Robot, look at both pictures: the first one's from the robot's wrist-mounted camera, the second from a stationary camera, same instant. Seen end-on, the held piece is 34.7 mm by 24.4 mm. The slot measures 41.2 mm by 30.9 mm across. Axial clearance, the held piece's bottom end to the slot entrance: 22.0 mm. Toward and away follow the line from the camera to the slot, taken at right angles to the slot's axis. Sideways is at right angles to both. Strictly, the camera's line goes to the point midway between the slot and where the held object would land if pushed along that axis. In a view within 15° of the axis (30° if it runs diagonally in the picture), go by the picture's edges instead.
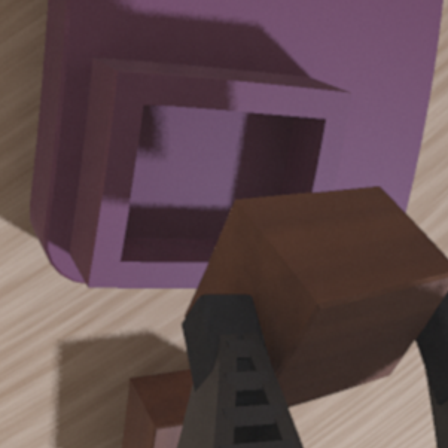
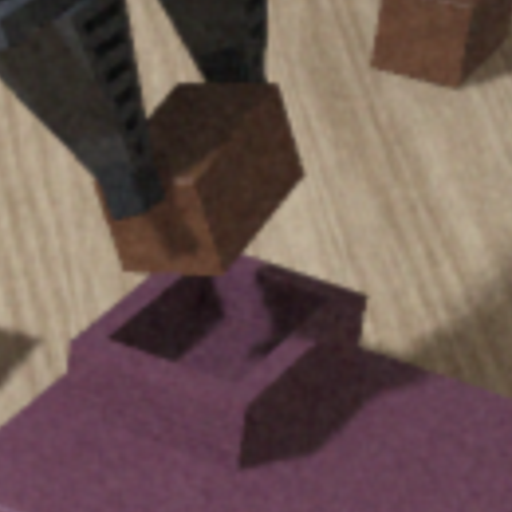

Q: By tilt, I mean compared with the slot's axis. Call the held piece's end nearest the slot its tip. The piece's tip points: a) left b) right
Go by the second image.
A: b
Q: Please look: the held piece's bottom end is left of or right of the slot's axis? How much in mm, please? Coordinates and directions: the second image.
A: left, 3.3 mm
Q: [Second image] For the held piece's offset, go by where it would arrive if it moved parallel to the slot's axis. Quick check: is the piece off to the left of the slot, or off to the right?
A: It's off to the left.
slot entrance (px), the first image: (228, 189)
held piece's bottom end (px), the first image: (285, 248)
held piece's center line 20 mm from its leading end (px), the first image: (349, 332)
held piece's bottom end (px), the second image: (214, 225)
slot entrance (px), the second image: (219, 318)
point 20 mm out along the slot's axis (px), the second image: (229, 234)
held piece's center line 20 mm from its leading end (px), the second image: (188, 143)
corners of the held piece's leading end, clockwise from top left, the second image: (206, 177), (302, 179), (223, 276), (127, 272)
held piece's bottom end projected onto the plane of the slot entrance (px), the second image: (203, 317)
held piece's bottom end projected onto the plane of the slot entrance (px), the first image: (232, 204)
